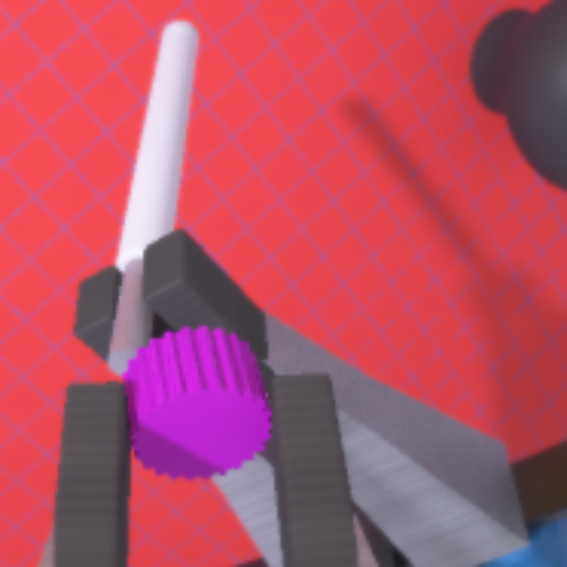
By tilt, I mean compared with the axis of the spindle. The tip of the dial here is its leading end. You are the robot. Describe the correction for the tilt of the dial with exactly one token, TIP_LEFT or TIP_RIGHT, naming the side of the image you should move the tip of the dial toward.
TIP_RIGHT
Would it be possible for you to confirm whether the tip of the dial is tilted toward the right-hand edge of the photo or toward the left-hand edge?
It is tilted toward the left-hand edge.
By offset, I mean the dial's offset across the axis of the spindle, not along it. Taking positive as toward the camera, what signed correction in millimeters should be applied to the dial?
-1.6 mm
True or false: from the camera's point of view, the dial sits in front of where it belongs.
True
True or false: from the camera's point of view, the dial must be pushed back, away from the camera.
True
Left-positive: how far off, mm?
-10.8 mm
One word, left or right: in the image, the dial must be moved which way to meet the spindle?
left
